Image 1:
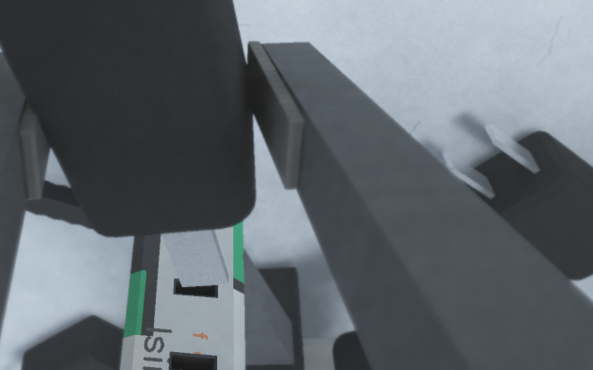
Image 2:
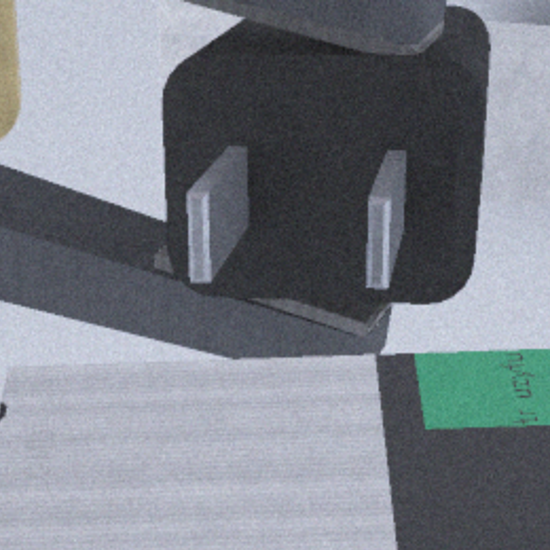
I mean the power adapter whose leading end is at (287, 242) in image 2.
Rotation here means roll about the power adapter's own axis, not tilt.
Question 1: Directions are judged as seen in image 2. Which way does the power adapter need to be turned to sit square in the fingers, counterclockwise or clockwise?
clockwise
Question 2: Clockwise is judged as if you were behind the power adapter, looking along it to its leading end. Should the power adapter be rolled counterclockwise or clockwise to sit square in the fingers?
counterclockwise
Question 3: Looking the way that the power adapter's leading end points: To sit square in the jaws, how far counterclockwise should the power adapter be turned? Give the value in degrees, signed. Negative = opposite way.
8
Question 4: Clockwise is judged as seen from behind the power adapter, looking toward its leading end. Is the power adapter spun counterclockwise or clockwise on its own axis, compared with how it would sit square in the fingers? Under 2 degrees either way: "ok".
clockwise
